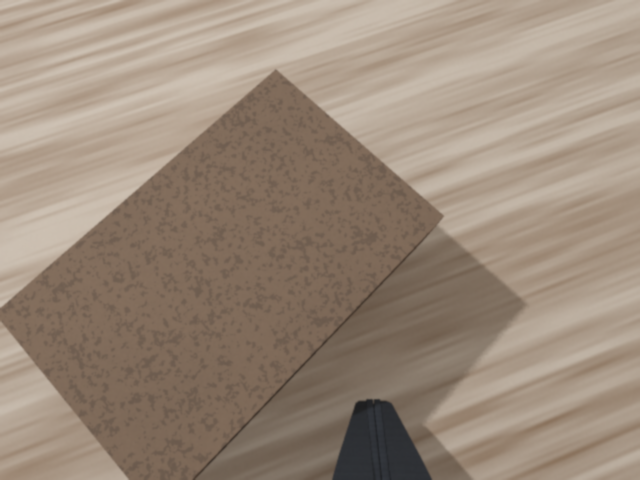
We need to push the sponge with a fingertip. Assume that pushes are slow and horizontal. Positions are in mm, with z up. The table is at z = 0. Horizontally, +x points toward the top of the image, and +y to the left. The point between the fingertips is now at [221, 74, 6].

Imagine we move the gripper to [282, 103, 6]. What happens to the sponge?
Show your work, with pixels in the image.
The push goes from [371, 410] to [273, 198].
In the image, it goes mostly up.
The center of mass is at [235, 273]. Projected to the push's height, it's at [240, 277].
The push's line passes right of the center of mass.
Pushing up, right of the center of mass, turns it counterclockwise.
Answer: It slides, and turns counterclockwise by about 35° (seen from above).

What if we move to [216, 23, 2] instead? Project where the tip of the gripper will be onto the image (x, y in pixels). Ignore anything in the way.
[559, 426]

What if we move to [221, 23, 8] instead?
[568, 412]
